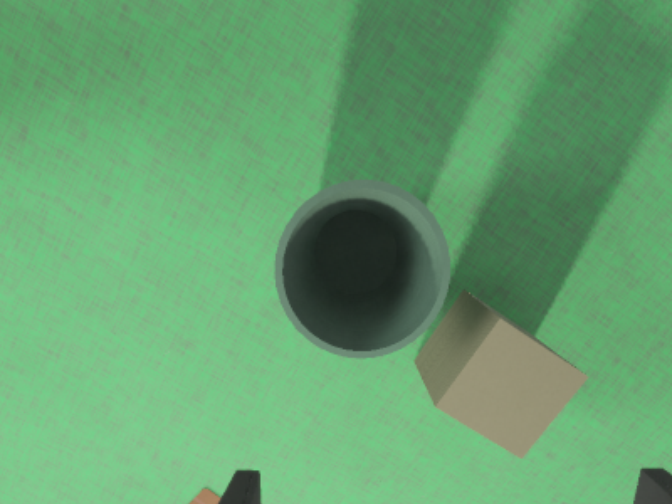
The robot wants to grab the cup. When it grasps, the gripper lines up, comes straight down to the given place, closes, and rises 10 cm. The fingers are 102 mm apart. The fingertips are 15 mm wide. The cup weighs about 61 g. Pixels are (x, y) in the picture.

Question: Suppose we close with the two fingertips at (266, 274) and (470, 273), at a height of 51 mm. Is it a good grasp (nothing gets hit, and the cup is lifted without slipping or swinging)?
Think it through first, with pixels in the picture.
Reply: Way in: clear.
The fingers overlap it by 34 mm from their tips.
Width at the pads: 72 mm
Once gripped, the pads press on it about 10° from head-on.
Weight: about 61 g
Center of mass: (358, 261), 6 mm horizontally from the middle of where it's gripped
The pads can hold that.
Answer: Yes
